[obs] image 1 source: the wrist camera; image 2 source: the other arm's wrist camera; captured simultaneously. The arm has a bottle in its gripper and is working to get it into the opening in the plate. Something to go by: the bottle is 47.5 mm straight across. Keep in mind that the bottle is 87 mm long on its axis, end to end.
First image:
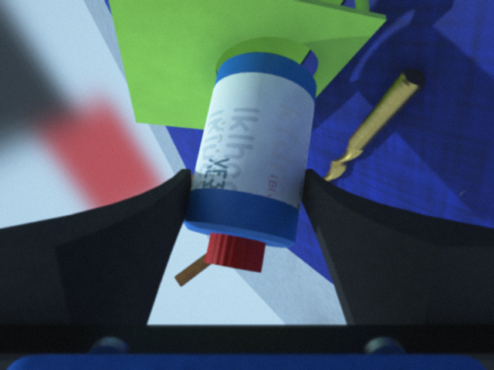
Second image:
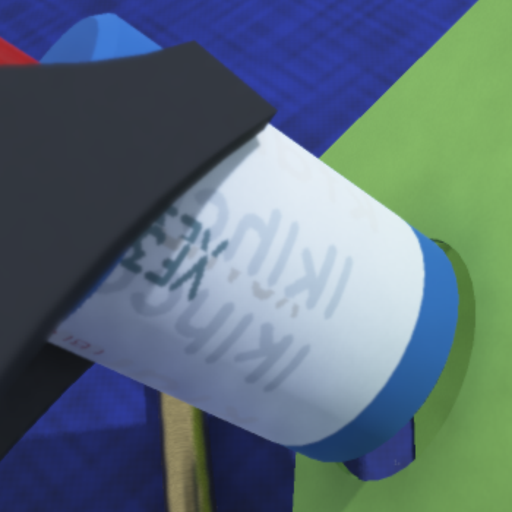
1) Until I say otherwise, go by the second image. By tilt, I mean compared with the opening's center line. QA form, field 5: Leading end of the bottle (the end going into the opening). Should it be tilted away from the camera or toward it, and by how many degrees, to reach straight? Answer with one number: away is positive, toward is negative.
-7°
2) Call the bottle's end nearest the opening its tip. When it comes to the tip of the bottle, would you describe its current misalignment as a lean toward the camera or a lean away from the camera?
Away
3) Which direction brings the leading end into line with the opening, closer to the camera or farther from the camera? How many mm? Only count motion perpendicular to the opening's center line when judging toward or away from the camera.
Closer, 0.1 mm
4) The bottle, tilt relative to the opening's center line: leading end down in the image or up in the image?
Down
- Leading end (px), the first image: (266, 82)
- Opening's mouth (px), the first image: (266, 72)
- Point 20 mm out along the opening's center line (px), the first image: (267, 110)
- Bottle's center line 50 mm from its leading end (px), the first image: (248, 181)
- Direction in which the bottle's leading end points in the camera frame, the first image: [0.18, -0.96, 0.24]
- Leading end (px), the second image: (368, 346)
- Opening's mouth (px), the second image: (389, 354)
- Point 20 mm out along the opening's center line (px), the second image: (304, 323)
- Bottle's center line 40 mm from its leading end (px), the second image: (204, 252)
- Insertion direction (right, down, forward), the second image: [0.83, 0.35, 0.44]
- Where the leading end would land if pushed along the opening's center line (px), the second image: (389, 354)
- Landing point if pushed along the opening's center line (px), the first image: (266, 72)
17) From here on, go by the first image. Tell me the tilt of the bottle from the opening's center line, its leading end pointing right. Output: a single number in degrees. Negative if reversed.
10
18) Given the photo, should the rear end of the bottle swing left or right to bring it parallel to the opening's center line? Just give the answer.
Right
